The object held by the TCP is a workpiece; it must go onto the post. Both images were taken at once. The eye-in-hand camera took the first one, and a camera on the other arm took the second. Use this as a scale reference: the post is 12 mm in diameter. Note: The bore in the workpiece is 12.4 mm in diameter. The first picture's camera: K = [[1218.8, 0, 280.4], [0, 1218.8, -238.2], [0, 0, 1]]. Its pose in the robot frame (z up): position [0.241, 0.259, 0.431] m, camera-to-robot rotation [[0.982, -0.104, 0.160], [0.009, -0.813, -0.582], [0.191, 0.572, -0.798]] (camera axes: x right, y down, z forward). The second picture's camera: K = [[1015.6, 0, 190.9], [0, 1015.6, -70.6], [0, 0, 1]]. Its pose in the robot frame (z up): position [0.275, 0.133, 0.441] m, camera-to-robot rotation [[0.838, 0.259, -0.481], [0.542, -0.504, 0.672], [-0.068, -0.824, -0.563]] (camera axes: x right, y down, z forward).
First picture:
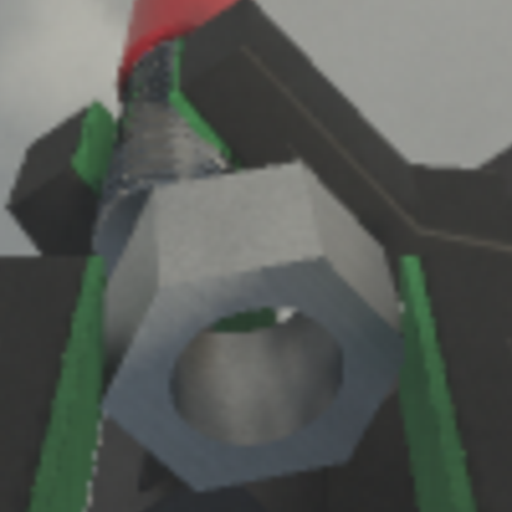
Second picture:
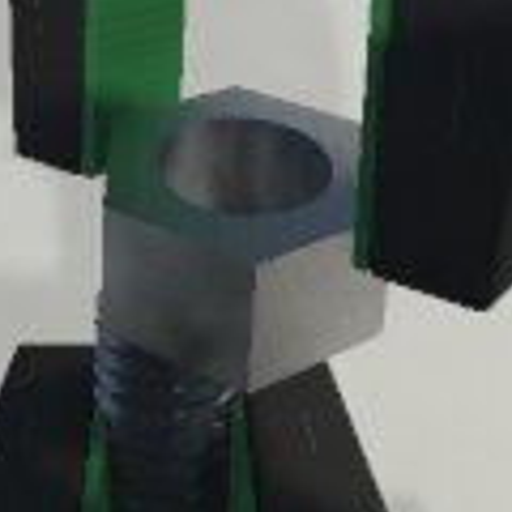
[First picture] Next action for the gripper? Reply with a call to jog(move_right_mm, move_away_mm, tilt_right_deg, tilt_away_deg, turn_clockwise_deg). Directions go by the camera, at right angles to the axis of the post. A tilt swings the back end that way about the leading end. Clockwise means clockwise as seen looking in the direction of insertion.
jog(-6.2, 0.4, -7, -6, 0)
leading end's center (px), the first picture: (242, 271)
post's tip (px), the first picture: (165, 246)
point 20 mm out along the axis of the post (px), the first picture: (142, 437)
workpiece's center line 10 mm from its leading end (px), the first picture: (257, 375)
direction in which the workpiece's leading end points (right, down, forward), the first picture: [-0.14, -0.34, 0.93]
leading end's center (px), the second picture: (237, 281)
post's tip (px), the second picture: (170, 295)
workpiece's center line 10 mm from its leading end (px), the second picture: (244, 164)
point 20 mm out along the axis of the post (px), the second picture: (171, 47)
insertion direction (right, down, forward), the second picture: [-0.01, 0.98, 0.18]
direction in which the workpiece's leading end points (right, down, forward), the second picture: [-0.03, 0.94, 0.34]
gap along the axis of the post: 3.3 mm
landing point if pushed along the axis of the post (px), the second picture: (236, 321)
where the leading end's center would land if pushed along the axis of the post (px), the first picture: (242, 246)
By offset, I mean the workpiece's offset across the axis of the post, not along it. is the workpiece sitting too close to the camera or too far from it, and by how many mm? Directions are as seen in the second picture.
too close to the camera, 3.5 mm
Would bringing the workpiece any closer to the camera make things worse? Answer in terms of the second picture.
Yes
